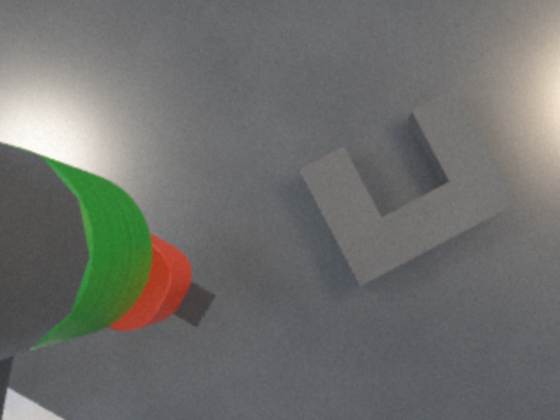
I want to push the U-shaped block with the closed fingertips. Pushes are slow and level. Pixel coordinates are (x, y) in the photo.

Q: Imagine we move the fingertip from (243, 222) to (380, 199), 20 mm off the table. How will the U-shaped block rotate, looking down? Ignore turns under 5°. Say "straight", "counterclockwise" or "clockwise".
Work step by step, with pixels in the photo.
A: In the photo, it goes mostly right.
The center of mass is at (410, 196).
The push's line passes through the center of mass.
Pushing right, through the center of mass, slides it with almost no turn.
Answer: straight
